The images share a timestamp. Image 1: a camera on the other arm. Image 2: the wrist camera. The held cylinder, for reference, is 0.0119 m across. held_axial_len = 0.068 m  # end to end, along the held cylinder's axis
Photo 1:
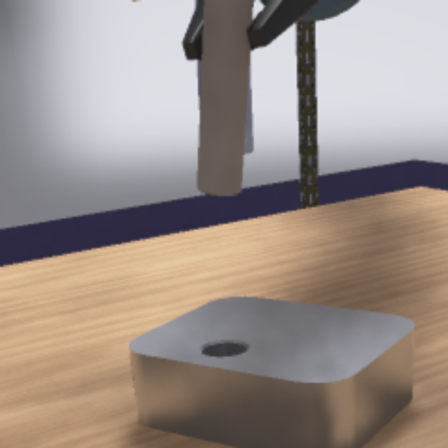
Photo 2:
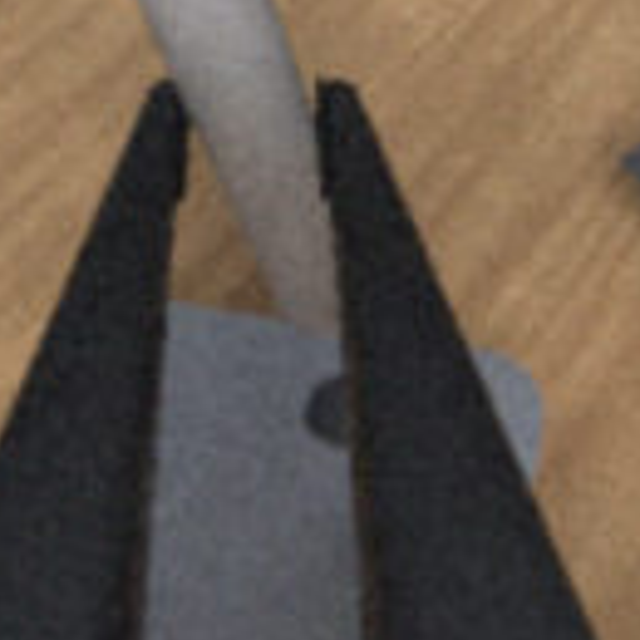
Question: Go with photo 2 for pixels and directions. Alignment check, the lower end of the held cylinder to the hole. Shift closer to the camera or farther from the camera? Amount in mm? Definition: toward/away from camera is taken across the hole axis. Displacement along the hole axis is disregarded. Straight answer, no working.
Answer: 6 mm farther

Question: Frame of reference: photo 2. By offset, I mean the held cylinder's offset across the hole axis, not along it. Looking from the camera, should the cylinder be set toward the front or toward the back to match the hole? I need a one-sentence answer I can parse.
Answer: It should be set toward the back.

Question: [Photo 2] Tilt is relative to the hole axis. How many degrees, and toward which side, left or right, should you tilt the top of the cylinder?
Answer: 7.5 degrees, right

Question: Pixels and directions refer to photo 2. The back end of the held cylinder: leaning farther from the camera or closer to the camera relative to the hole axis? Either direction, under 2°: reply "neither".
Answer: neither
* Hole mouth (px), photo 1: (224, 348)
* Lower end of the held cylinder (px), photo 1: (219, 191)
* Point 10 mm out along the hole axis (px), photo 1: (221, 313)
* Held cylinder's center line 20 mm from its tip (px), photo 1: (223, 111)
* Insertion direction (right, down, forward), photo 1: [0.05, 0.90, 0.44]
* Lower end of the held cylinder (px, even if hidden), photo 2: (328, 297)
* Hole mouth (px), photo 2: (347, 407)
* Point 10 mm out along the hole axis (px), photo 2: (343, 377)
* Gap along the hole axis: 42 mm
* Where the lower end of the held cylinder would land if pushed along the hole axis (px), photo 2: (351, 440)
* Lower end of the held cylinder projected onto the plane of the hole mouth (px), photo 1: (229, 341)

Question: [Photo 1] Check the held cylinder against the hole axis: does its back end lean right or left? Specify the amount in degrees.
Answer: 7.1° right

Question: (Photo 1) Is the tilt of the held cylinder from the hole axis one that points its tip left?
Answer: Yes
